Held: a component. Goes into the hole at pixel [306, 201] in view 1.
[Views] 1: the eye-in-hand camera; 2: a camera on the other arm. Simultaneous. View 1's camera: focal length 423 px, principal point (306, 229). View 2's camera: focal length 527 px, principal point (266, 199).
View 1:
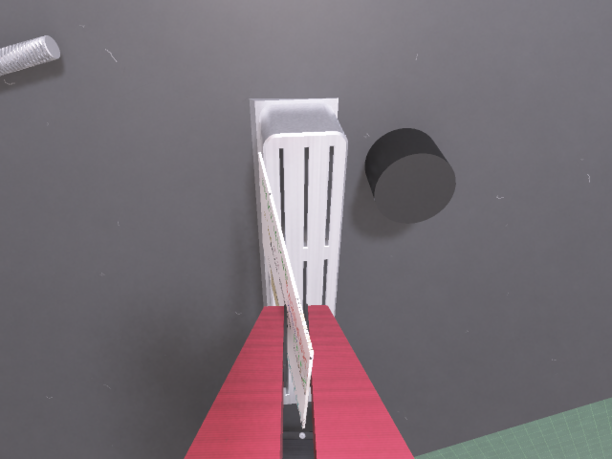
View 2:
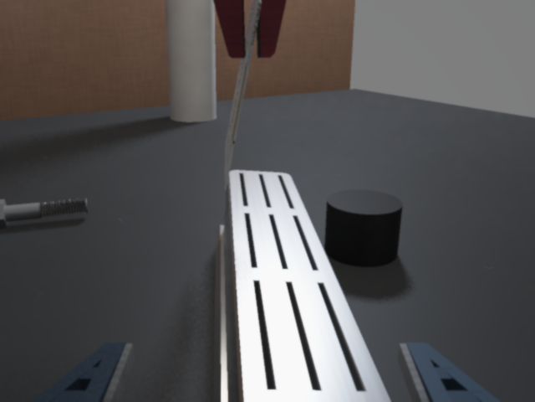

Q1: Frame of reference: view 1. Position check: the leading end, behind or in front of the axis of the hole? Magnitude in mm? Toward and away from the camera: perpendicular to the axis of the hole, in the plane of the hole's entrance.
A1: In front, 9 mm
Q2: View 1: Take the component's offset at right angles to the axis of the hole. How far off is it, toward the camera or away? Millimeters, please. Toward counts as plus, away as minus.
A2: +9 mm
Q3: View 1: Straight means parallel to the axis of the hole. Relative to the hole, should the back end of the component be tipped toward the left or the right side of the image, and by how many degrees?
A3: Toward the left side, 5 degrees
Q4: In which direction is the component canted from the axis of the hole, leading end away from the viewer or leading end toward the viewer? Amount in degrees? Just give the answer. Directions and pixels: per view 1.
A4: Toward, 11 degrees
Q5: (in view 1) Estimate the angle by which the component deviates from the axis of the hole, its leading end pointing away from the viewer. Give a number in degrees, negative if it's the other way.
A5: -11
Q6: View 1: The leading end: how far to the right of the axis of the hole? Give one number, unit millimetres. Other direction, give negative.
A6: -20
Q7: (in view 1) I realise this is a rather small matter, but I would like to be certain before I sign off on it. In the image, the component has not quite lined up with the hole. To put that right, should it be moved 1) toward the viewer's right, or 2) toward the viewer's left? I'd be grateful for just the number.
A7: 1
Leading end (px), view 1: (261, 203)
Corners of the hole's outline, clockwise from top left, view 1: (304, 149), (308, 149), (307, 246), (303, 246)
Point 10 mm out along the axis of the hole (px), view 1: (308, 214)
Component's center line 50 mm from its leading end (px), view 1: (284, 297)
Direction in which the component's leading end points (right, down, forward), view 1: [-0.23, -0.71, 0.66]
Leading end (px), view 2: (225, 165)
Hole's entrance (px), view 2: (264, 189)
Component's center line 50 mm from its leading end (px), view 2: (242, 71)
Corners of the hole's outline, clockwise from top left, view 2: (259, 174), (262, 174), (270, 206), (267, 206)
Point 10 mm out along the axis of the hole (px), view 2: (266, 170)
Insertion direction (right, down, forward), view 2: [-0.09, 0.94, 0.32]
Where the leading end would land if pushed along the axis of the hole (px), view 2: (224, 182)
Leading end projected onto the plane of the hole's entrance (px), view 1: (260, 191)
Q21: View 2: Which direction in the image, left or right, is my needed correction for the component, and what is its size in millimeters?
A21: Right, 21 mm
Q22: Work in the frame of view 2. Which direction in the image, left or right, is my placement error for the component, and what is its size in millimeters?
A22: Left, 21 mm
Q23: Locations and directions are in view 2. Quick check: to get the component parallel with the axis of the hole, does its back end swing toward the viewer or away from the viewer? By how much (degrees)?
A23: Away, 10 degrees
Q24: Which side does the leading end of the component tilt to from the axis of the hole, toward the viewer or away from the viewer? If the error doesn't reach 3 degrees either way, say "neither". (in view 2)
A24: Away
